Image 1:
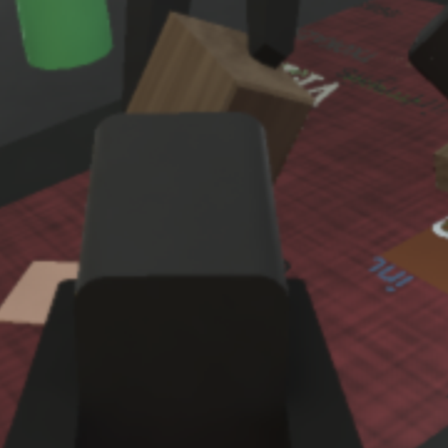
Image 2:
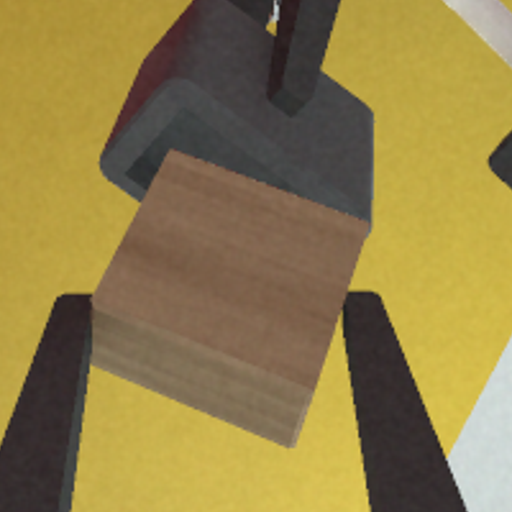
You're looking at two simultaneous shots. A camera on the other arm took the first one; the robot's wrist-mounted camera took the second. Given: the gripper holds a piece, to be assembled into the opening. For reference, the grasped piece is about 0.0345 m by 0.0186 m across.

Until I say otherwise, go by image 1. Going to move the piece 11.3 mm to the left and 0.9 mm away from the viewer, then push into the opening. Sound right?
No. Swing the piece's tail end 22° to the right, pivoting on its leading end. Twist it 26° clockwise, as seen from its tail end. Then make that move, and slide it straight in.
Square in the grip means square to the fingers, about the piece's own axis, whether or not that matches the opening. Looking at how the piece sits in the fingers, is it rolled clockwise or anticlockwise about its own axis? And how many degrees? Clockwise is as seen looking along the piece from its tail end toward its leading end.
Clockwise, 7°
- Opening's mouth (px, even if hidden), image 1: (178, 238)
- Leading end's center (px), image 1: (239, 173)
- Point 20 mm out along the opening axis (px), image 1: (178, 171)
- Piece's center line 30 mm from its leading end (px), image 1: (177, 98)
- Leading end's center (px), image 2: (262, 214)
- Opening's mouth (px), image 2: (228, 195)
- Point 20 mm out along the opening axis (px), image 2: (213, 261)
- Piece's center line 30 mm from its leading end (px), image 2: (197, 368)
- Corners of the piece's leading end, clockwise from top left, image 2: (176, 150), (365, 220), (346, 277), (168, 209)
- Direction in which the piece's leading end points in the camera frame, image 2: [0.36, -0.61, 0.70]
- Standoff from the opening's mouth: 17.0 mm
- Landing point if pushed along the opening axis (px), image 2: (271, 161)
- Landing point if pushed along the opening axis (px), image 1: (244, 231)
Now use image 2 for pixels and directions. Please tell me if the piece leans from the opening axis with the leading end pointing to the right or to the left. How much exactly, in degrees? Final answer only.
Right, 10°
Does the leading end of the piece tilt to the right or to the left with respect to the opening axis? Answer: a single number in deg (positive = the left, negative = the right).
-10
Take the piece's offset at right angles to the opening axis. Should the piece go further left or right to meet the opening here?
left
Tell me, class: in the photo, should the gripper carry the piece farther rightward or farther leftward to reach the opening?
It should carry it farther leftward.
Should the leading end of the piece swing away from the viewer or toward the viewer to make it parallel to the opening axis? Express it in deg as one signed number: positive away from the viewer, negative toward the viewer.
20
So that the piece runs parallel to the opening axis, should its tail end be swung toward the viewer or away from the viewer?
Toward
